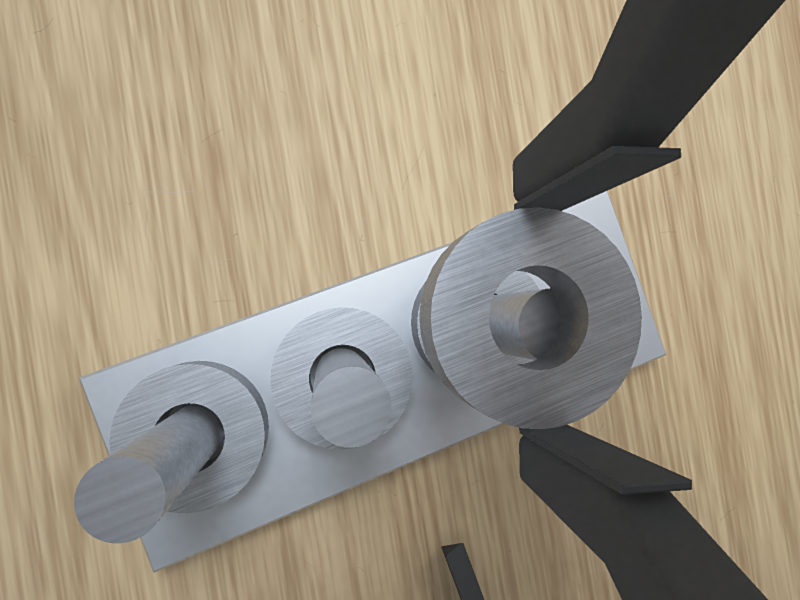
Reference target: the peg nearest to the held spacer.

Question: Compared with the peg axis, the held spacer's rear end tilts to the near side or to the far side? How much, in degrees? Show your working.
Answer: Leading end at (516, 317)
10 mm back along its center line: (535, 317)
If it were straight, that would be at (535, 317)
The difference has a component of 0.0 px to the near side
At about 5.06 px/mm, that's 0.0 / 5.06 = 0.0 mm
Its rear end leans asin(0.0 / 10) = 0° that way
Answer: 0 degrees
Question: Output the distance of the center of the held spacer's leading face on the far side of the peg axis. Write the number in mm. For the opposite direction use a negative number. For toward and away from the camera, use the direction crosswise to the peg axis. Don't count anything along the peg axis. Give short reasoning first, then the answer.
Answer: Leading end at (516, 317), peg at (554, 325)
Gap along the axis ≈ 0.1 mm
Pushed straight on, it lands at (516, 317)
Its miss has a component of 38.7 px to the near side
Scale that way ≈ 4.56 px/mm
Offset = 38.7 / 4.56 = 8.5 mm
Answer: -8.5
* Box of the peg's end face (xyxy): [518, 287, 590, 363]
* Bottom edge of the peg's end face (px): (554, 363)
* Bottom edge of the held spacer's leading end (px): (514, 416)
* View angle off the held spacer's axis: 21 degrees
